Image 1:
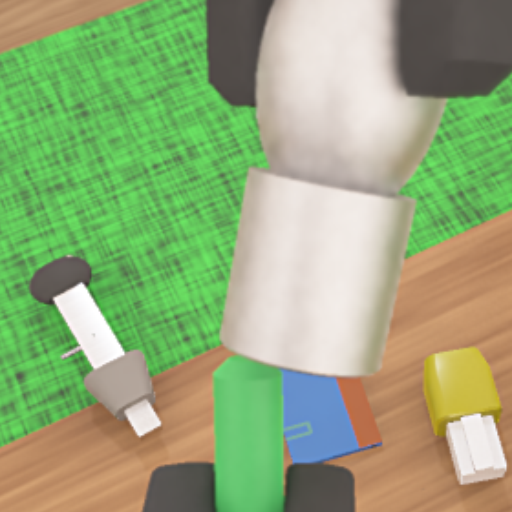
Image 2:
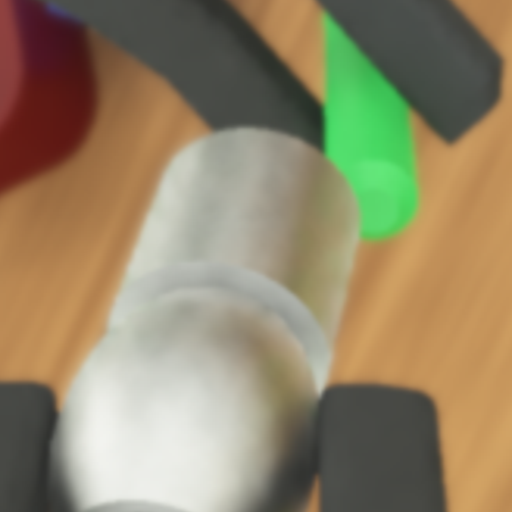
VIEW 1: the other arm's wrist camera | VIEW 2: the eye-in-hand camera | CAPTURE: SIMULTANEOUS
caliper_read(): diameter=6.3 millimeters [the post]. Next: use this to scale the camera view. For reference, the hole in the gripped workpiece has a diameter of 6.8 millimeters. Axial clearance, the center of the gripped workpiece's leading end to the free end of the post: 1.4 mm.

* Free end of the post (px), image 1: (247, 358)
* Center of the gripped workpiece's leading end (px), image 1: (300, 354)
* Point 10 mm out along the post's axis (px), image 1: (245, 246)
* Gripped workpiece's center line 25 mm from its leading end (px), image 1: (359, 48)
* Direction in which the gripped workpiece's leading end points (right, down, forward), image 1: [-0.19, 0.95, 0.25]
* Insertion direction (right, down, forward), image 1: [0.00, 0.97, 0.23]
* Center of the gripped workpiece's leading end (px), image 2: (259, 211)
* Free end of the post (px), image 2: (373, 211)
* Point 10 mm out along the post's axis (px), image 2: (378, 290)
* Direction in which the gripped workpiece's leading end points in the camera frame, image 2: [0.18, -0.61, 0.77]
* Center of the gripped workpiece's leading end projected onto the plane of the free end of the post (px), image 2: (260, 201)
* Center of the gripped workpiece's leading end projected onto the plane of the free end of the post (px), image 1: (300, 371)

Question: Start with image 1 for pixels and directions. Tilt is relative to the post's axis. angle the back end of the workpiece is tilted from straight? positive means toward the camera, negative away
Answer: +2°

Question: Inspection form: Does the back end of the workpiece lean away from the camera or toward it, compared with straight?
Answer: The back end leans 2° toward the camera.

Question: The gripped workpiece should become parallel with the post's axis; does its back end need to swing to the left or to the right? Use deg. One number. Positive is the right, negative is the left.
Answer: -11

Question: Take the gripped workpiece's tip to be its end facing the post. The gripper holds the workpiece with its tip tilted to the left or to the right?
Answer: The tip is tilted to the left.

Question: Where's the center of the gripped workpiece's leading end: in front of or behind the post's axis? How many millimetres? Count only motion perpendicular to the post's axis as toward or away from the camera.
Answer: In front, 6.2 mm

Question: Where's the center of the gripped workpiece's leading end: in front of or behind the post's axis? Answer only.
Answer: In front

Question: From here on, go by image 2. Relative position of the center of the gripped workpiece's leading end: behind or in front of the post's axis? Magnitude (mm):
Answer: In front, 0.9 mm
